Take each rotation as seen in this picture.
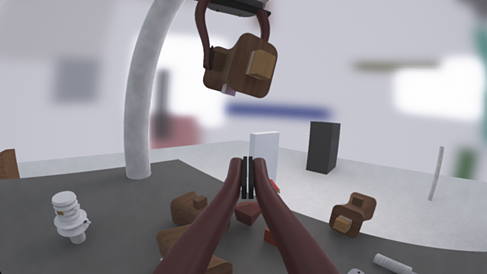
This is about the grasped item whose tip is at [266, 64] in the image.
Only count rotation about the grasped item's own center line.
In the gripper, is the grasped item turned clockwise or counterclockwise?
clockwise
